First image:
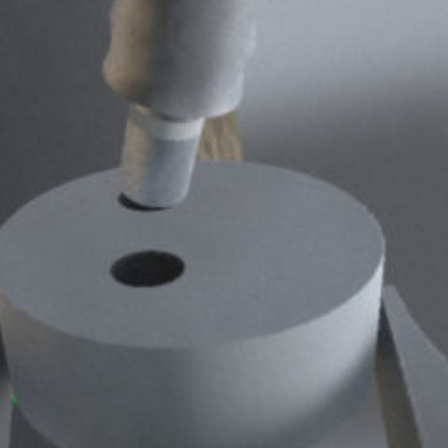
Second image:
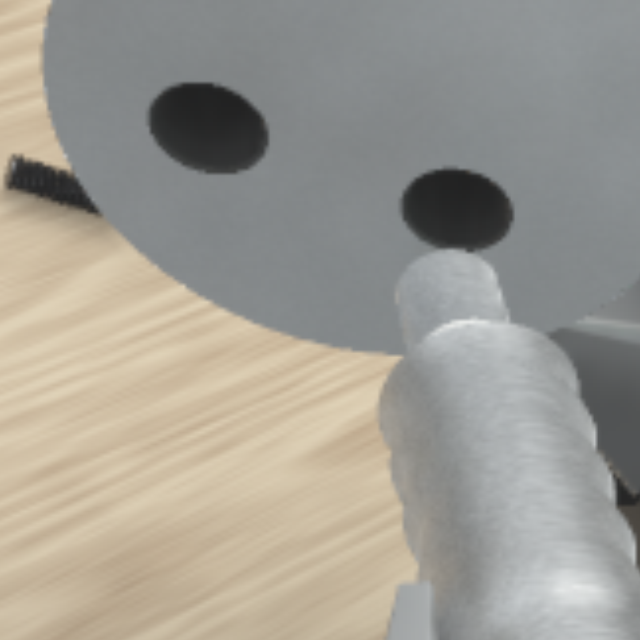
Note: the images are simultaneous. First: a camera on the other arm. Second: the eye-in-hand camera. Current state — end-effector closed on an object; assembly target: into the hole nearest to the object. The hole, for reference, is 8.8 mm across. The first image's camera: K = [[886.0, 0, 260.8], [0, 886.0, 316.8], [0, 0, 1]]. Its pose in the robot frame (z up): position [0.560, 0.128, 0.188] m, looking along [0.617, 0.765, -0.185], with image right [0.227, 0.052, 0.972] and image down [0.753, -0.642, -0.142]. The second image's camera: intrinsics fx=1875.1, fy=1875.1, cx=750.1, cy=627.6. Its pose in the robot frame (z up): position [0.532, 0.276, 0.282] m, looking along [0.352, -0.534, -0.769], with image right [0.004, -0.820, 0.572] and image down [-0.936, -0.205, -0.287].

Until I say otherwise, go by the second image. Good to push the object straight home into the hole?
Not yet. Tilt the object's back end 13.2 degrees left and 10.3 degrees away from the camera, pivoting on its tip. Move the object 1.5 mm away from the camera. Then slide it straight in.
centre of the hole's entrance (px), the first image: (147, 268)
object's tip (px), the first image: (152, 187)
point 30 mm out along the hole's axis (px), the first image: (127, 32)
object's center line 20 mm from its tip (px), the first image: (181, 36)
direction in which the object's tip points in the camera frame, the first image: [-0.24, 0.72, 0.65]
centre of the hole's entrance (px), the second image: (457, 211)
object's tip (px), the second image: (446, 290)
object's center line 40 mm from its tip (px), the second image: (547, 637)
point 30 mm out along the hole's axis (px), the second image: (430, 481)
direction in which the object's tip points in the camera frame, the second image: [-0.28, -0.71, 0.65]
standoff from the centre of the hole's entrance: 11.0 mm
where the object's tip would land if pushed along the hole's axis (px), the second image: (455, 198)
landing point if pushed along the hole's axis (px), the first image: (158, 265)

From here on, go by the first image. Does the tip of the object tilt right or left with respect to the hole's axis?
left
